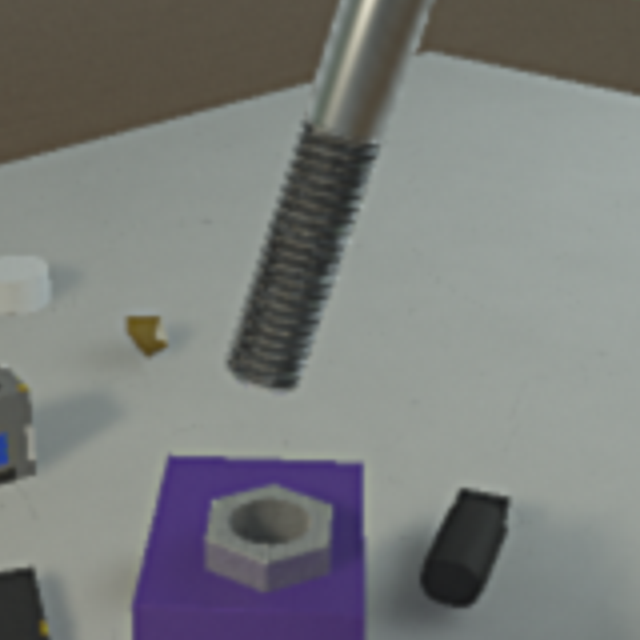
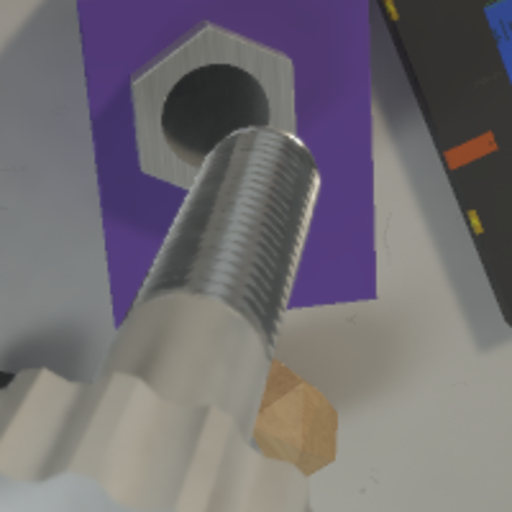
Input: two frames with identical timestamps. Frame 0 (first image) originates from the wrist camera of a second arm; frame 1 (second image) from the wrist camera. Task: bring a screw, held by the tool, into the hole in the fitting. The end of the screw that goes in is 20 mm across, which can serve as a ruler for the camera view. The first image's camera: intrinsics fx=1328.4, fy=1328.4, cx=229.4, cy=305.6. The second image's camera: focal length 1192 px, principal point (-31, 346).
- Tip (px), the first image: (260, 375)
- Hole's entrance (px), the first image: (269, 521)
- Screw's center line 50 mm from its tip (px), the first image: (323, 187)
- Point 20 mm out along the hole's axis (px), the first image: (270, 453)
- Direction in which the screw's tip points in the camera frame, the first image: [-0.28, 0.89, 0.35]
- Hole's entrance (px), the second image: (215, 117)
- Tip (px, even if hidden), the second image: (260, 179)
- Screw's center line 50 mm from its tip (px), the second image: (209, 309)
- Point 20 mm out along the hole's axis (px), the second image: (228, 140)
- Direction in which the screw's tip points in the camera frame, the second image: [0.34, -0.47, 0.82]
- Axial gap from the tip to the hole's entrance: 40.9 mm
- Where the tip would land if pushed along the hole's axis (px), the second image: (229, 127)
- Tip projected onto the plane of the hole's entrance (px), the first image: (260, 515)
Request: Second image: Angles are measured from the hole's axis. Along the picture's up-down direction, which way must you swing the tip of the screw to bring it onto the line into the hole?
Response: Downward
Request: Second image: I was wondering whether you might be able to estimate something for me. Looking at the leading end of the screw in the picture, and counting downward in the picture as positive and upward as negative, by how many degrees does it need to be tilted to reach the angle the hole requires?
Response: +6.5°
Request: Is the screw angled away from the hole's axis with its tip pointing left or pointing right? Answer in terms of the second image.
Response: Right
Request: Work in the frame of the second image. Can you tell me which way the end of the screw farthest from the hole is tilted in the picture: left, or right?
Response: Left
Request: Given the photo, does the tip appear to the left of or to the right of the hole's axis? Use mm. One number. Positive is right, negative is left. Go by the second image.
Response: 2.9
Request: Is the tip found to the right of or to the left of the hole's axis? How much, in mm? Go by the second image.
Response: Right, 2.9 mm
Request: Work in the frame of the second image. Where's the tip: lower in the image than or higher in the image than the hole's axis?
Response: Lower
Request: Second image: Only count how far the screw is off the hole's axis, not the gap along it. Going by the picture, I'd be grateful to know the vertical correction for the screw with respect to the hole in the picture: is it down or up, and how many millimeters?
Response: Up, 1.9 mm
